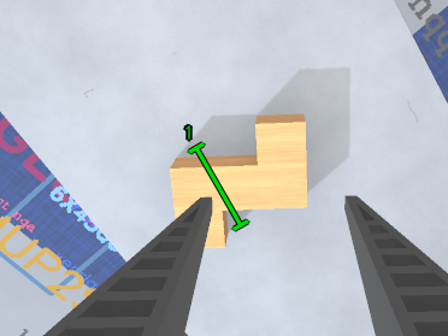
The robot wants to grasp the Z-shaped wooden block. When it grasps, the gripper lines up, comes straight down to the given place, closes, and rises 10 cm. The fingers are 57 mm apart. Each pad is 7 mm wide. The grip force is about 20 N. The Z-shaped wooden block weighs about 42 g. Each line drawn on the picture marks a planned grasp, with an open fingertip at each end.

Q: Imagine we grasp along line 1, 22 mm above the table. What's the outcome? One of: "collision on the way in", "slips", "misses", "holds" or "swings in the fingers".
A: misses
